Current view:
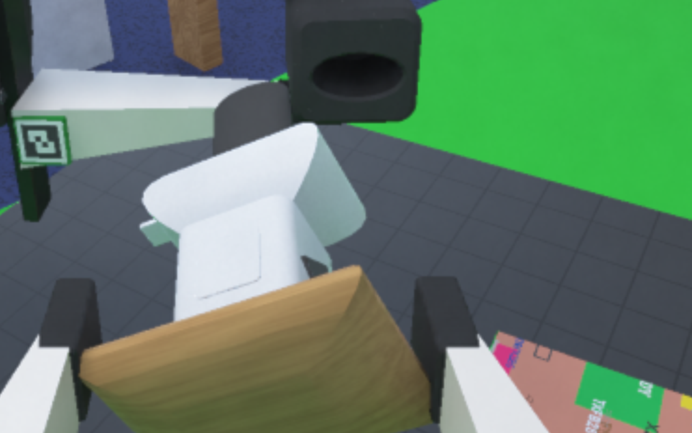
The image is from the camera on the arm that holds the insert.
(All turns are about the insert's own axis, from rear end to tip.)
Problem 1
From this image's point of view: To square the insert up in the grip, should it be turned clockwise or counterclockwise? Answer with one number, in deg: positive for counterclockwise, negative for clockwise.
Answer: -25
